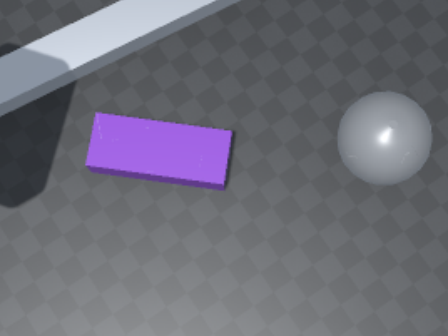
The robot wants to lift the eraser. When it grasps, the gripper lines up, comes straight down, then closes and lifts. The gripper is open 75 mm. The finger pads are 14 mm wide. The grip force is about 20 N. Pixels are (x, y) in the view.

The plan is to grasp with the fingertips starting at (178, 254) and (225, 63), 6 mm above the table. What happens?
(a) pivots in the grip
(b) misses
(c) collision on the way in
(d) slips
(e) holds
e
